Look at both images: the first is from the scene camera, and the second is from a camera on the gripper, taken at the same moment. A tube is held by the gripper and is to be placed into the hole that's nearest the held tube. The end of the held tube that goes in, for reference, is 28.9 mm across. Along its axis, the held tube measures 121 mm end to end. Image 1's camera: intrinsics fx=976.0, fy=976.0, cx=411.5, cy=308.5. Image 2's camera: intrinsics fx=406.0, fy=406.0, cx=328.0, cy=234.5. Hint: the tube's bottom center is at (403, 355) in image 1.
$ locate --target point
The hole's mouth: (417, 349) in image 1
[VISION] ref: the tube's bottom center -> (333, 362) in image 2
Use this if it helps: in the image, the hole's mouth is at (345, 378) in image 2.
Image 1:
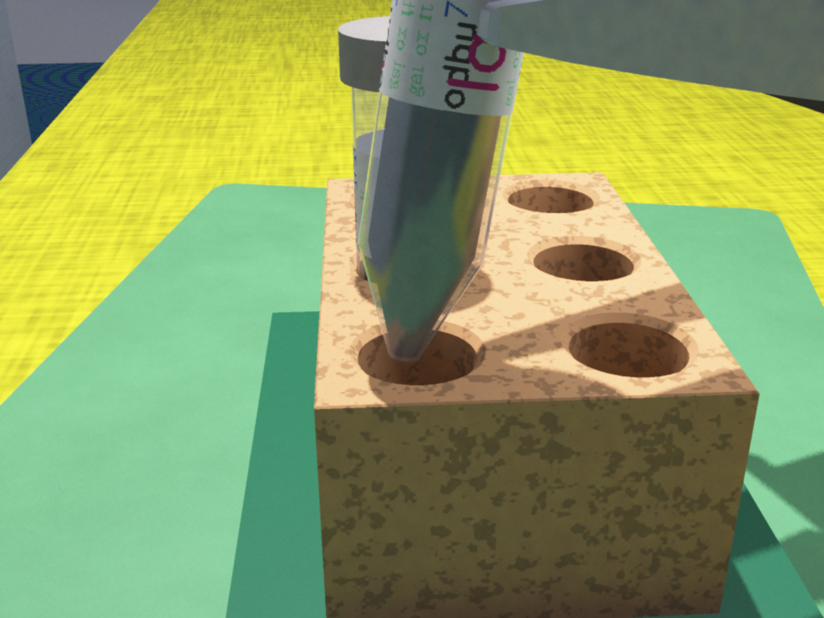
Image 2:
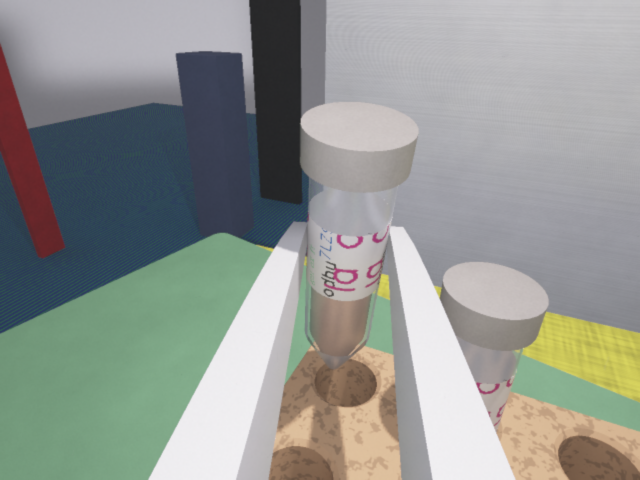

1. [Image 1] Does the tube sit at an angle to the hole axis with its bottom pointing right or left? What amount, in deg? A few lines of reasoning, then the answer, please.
Bottom at (403, 355)
50 mm back along its center line: (438, 146)
If it were straight, that would be at (401, 150)
The difference has a component of 36.9 px right
At about 4.64 px/mm, that's 36.9 / 4.64 = 8.0 mm
Its rear end leans asin(8.0 / 50) = 9° that way, so its bottom points left
=> left, 9°

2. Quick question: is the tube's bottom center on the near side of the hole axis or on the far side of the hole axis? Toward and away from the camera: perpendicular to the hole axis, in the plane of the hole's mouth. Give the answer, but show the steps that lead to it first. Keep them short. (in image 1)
Image 1: bottom at (403, 355), hole at (417, 349)
Image 2: bottom at (333, 362), hole at (345, 378)
Let g be the gap along the axis, d the offset away from image 1's camera, and s the offset to the right in image 1
s ≈ -3.3 mm
In image 1 it looks -1.3 mm out along the axis: 0.87 g + 0.49 d = -1.3
In image 2 it looks -6.3 mm across the axis (right is positive): 0.93 d - 0.37 s = -6.3
Solving: g = 3.1 mm, d = -8.1 mm
=> near side

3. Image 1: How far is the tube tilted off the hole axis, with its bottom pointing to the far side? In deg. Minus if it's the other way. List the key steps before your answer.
If it were straight, the tube would be seen about 60° from end-on
It's seen about 67° from end-on
Its rear end leans 67 - 60 = 7° to the far side, so its bottom points to the near side
=> -7
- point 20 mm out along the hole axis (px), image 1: (417, 275)
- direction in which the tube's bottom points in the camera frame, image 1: [-0.15, 0.93, 0.34]
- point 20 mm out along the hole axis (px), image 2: (347, 345)
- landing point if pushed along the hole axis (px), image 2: (333, 367)
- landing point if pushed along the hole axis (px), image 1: (403, 366)

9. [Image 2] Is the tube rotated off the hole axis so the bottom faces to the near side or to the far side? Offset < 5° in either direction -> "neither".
far side

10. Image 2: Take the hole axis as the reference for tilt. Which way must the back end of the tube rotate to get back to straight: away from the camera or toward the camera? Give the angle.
Away from the camera, 11°

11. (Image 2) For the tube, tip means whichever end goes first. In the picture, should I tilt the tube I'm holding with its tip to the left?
No

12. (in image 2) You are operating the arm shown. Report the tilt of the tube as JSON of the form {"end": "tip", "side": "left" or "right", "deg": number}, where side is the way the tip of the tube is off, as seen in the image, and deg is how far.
{"end": "tip", "side": "left", "deg": 3}
